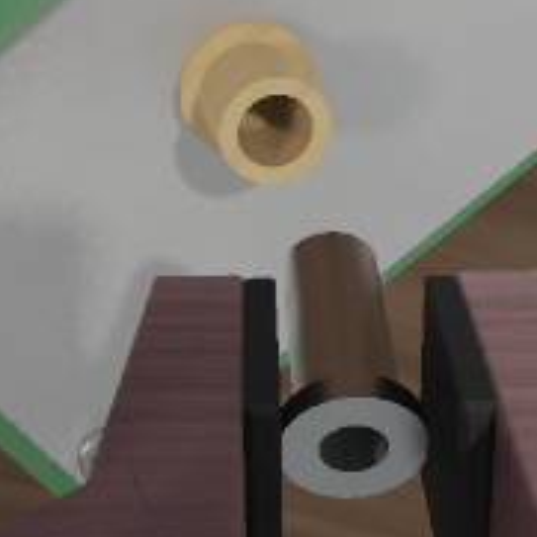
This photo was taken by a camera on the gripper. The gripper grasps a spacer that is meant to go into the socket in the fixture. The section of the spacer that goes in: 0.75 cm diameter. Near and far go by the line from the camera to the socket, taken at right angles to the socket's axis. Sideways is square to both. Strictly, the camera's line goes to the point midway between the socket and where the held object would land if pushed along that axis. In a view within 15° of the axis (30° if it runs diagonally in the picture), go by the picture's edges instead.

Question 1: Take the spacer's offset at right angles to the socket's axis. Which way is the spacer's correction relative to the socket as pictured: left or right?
Right

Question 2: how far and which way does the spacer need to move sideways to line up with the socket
2 mm right

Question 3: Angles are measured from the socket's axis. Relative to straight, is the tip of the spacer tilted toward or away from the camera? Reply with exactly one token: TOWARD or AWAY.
TOWARD

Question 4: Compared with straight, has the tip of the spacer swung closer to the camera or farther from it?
closer

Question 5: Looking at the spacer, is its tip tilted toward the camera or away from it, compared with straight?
toward

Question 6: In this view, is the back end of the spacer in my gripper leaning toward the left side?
Yes

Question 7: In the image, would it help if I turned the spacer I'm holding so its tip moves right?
No
